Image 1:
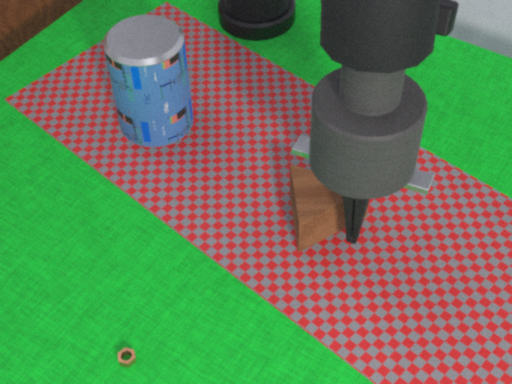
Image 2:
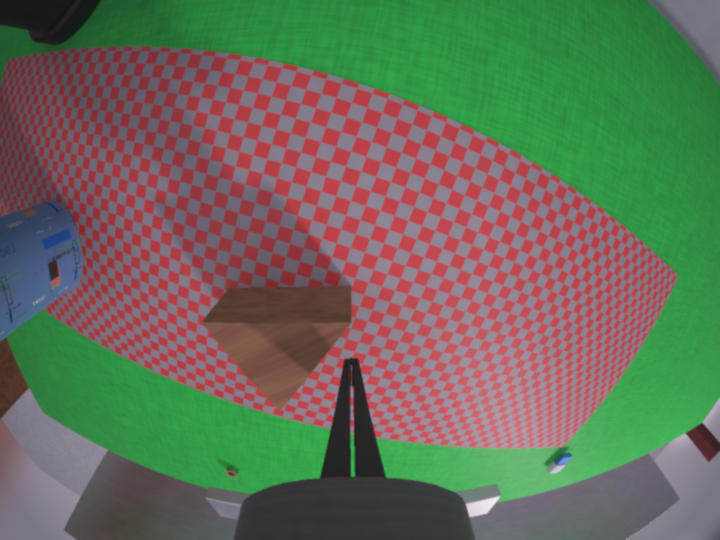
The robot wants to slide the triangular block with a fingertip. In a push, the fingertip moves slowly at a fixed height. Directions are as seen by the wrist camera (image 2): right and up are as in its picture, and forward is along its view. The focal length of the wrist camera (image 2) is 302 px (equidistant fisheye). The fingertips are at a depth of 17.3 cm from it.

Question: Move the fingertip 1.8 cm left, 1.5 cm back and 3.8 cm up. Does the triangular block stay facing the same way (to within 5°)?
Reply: No

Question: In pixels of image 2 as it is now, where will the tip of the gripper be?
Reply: (315, 301)

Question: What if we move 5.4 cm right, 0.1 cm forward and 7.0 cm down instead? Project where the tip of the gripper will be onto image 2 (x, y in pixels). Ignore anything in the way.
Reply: (431, 454)

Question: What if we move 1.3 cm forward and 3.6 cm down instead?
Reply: (352, 406)

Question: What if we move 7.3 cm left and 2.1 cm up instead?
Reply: (233, 324)

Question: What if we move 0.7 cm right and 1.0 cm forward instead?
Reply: (363, 356)
